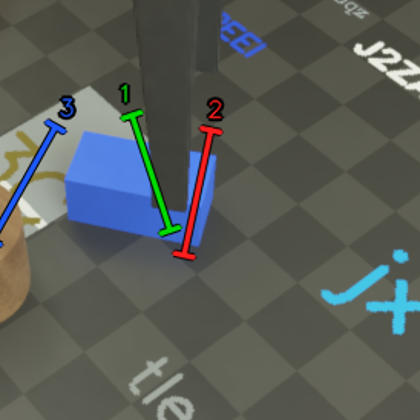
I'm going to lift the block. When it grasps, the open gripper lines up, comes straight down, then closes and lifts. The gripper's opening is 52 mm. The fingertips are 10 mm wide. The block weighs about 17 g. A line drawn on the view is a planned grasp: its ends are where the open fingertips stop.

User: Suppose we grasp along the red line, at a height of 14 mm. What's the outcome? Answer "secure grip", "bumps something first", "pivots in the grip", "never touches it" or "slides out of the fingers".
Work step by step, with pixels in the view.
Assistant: Open fingertips: [184, 255] and [210, 130]
Way in: clear.
The fingers overlap it by 6 mm from their tips.
Width at the pads: 21 mm
Once gripped, the pads press on it head-on.
Weight: about 17 g
Center of mass: [140, 188], 19 mm horizontally from the middle of where it's gripped
The pads can hold that.
Answer: secure grip
